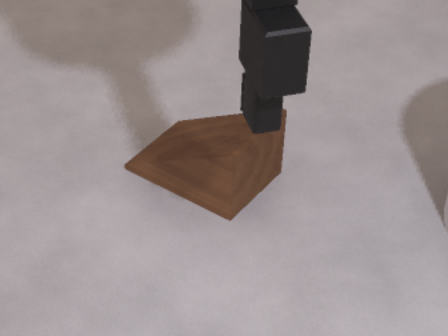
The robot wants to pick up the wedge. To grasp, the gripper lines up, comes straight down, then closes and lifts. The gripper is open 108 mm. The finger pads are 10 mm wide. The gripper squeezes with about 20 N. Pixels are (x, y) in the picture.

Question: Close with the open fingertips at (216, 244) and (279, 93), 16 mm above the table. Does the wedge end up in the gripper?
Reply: Yes.
